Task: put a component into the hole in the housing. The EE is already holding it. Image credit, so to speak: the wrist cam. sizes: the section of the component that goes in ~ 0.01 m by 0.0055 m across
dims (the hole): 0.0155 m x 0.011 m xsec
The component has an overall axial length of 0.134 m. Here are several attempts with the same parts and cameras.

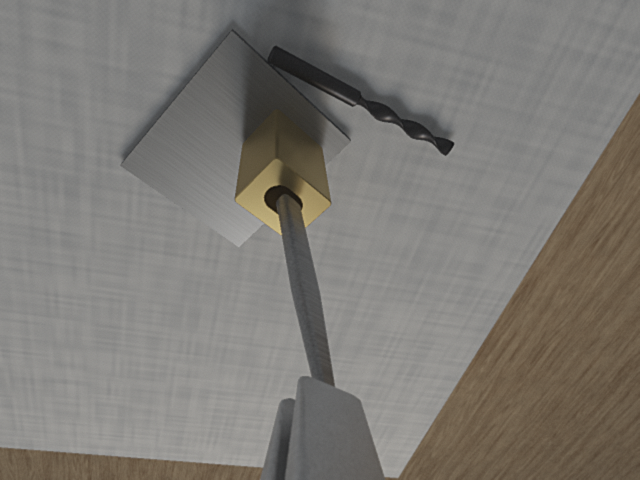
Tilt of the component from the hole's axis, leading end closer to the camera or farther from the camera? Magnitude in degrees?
5° closer
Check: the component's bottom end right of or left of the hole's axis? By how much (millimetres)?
1.5 mm right
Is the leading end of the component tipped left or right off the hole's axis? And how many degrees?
6° left
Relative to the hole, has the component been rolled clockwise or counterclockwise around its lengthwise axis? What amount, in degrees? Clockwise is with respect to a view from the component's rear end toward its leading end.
1° clockwise

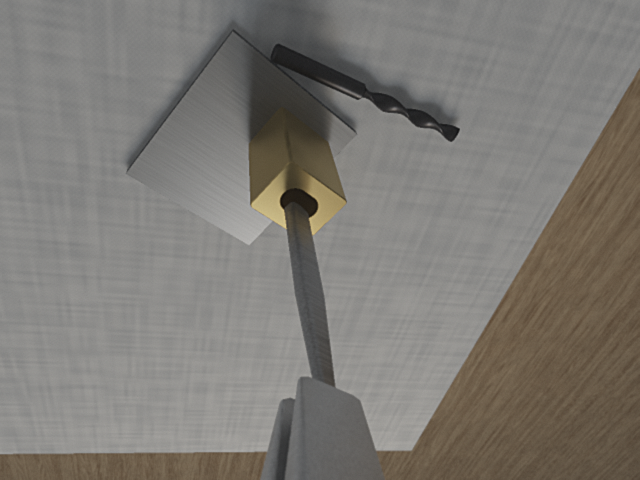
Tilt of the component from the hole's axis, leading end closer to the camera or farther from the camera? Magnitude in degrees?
0°
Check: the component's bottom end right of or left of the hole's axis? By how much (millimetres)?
1.6 mm left
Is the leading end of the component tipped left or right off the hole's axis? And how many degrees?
0°
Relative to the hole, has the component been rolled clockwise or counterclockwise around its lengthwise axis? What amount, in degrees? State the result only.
0°
